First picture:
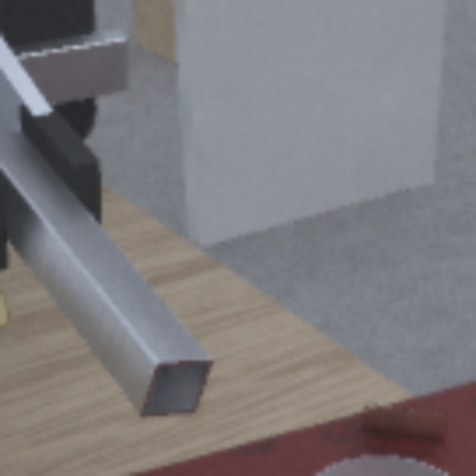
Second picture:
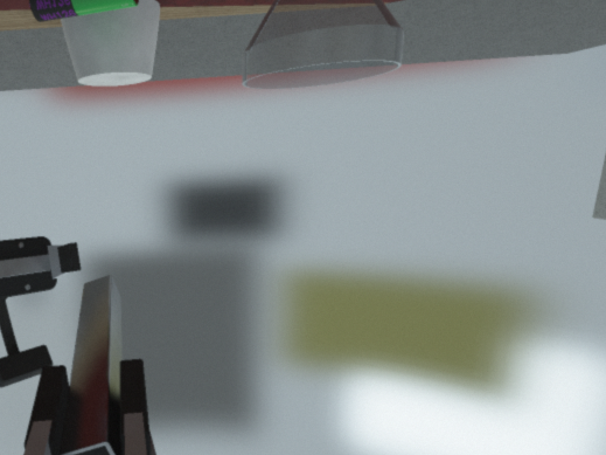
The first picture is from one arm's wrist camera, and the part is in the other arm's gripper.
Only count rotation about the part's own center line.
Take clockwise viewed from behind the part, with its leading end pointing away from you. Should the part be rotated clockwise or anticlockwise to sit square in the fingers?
clockwise
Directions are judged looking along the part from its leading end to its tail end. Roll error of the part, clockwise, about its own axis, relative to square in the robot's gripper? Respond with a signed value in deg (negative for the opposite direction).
+16
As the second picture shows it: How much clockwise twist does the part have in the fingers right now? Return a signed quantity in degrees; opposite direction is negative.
-16
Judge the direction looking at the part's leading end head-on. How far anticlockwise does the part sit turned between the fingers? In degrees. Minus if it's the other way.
-16
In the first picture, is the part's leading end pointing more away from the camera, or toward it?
toward
